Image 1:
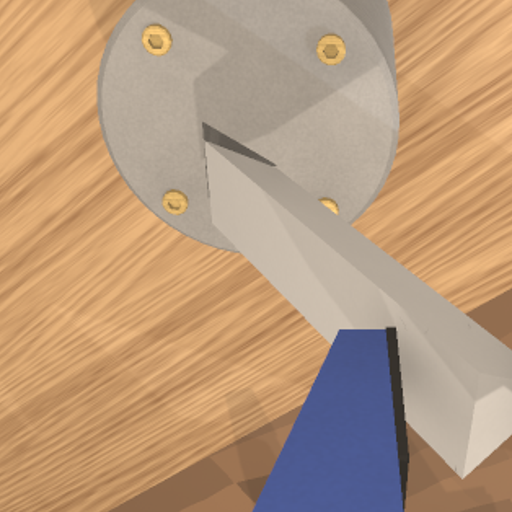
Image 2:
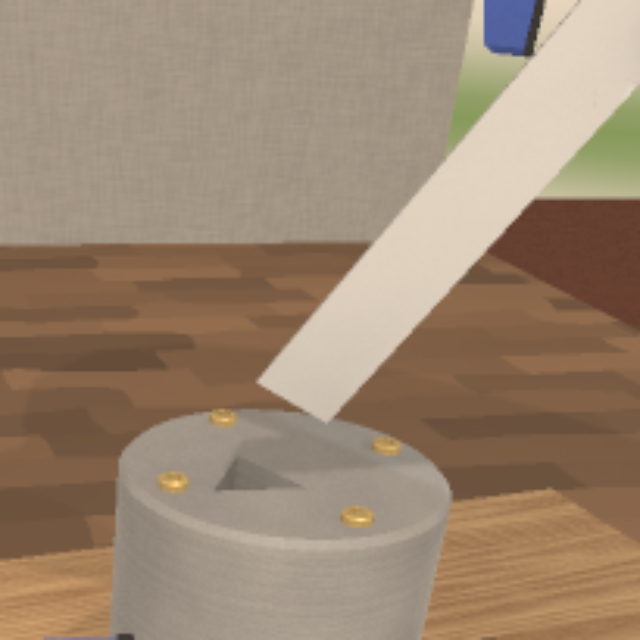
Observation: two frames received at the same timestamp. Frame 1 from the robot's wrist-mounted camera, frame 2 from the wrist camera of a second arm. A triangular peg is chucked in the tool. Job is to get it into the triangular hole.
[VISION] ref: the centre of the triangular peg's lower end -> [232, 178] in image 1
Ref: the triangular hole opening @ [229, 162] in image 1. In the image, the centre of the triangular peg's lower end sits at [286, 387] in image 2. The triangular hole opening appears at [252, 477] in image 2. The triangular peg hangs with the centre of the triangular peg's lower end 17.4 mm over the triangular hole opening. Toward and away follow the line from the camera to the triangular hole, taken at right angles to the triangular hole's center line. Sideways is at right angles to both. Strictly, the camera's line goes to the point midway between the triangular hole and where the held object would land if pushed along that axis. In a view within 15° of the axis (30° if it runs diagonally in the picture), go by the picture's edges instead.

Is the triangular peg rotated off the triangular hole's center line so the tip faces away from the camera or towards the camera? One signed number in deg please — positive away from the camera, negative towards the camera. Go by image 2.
3

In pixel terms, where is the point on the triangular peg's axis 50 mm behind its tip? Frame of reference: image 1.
[361, 291]

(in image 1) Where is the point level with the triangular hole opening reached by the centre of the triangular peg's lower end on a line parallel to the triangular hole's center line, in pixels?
[243, 142]

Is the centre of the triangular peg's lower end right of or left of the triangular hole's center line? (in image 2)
right

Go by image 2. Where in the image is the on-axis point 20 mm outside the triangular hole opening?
[264, 380]

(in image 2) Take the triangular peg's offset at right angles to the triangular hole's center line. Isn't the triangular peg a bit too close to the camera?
No

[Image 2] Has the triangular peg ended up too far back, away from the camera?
Yes

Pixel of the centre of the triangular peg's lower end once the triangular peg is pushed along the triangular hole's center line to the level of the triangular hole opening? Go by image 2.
[275, 471]

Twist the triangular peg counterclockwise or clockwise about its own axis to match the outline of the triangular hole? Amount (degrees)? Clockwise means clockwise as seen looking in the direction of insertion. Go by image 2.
clockwise, 1 degree

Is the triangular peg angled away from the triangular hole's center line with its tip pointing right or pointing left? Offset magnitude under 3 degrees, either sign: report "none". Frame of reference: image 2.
left

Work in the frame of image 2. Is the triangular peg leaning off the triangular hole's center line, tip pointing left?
yes

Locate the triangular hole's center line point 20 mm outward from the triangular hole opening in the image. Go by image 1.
[214, 204]

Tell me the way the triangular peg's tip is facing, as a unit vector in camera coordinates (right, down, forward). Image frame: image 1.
[-0.52, -0.52, 0.68]

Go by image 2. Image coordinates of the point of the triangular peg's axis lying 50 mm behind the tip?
[478, 167]

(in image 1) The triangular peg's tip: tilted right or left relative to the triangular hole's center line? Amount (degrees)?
left, 29 degrees
